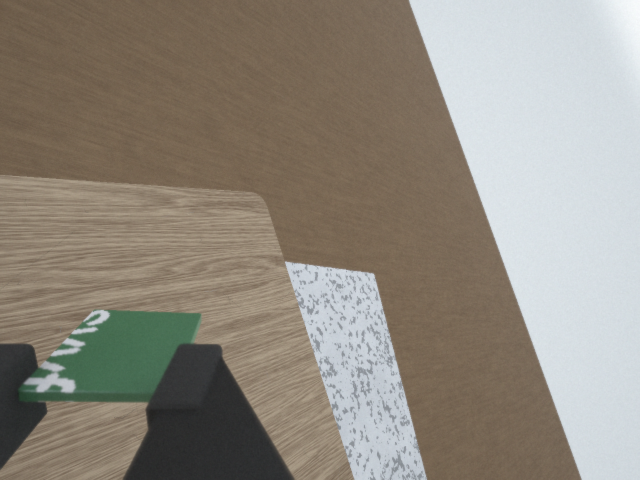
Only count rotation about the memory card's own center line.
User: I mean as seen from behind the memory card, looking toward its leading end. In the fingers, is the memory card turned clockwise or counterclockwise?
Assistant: clockwise
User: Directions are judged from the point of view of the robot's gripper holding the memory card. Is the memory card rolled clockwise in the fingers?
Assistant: yes
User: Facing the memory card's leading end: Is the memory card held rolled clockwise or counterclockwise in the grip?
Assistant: counterclockwise
